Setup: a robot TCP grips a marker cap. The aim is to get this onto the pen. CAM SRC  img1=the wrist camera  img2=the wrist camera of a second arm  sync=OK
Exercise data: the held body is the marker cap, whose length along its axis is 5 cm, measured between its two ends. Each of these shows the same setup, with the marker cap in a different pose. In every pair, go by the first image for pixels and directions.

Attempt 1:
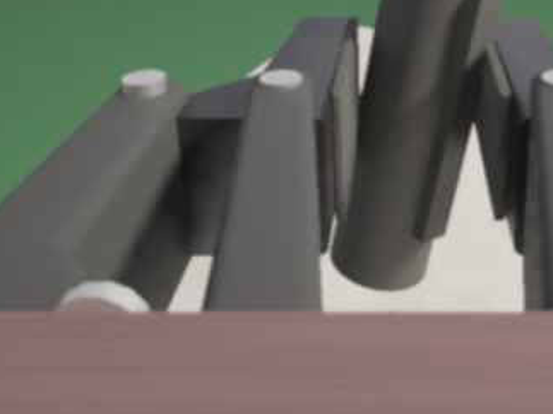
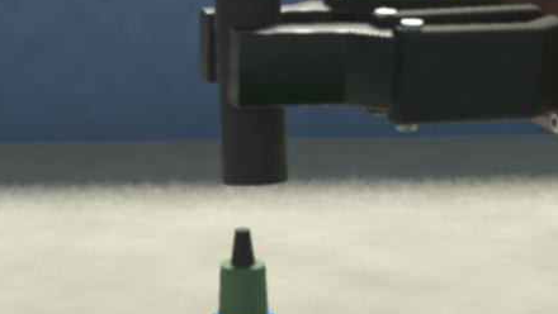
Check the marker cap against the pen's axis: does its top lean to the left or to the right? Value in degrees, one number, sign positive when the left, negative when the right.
-6
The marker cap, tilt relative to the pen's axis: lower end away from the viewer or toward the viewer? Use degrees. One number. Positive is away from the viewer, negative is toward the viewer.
0
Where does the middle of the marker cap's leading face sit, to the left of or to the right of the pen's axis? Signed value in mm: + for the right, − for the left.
-4
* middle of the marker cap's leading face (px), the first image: (377, 261)

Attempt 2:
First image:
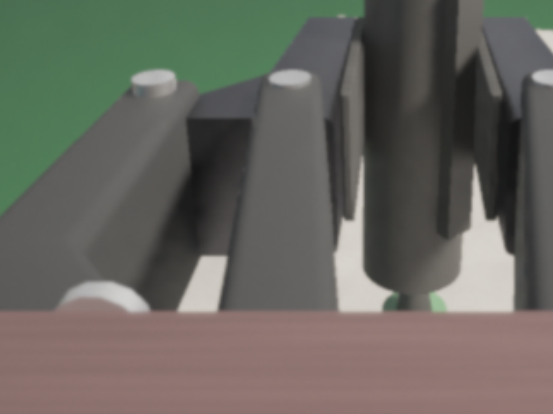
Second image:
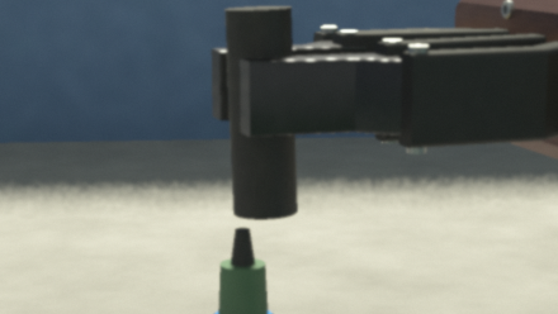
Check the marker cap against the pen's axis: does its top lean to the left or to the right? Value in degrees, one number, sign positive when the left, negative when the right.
-1
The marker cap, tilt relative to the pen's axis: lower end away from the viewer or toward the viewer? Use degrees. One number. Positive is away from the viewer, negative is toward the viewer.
-1
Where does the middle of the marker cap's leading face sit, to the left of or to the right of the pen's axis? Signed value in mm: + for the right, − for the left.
0
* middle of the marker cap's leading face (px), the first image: (411, 266)

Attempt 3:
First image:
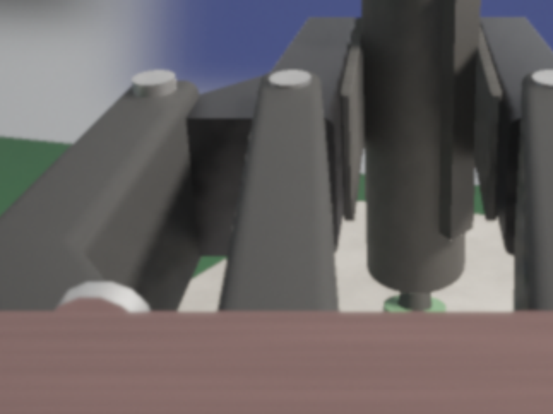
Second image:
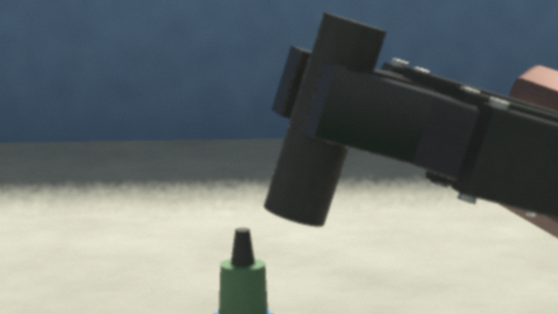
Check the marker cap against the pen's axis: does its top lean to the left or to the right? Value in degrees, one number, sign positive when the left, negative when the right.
3
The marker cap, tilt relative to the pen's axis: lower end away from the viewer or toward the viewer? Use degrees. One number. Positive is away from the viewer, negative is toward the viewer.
17
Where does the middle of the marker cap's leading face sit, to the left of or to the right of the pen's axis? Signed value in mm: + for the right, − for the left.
0
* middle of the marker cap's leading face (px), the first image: (415, 264)
